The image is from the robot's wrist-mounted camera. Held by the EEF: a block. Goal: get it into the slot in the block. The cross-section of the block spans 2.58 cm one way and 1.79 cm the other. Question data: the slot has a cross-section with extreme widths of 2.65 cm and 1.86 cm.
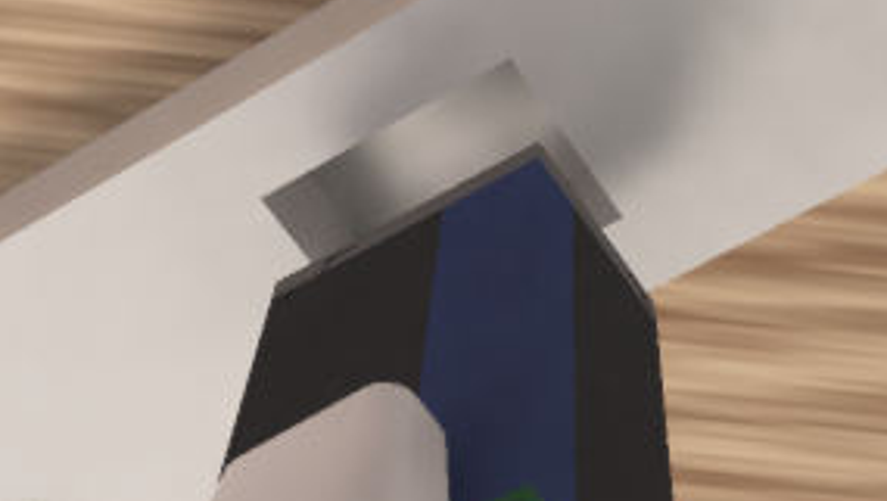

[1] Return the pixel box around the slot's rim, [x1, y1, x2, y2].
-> [259, 57, 623, 347]
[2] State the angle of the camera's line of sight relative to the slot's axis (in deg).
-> 33.1
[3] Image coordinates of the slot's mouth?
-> [441, 208]
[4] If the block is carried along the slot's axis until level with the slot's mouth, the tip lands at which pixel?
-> [470, 222]
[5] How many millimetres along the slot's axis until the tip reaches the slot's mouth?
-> 9.5 mm
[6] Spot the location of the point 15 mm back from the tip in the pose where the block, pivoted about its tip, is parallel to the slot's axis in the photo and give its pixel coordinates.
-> [455, 410]
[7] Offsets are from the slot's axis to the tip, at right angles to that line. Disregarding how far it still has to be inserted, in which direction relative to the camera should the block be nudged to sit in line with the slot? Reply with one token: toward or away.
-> toward
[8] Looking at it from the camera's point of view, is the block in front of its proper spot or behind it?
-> behind
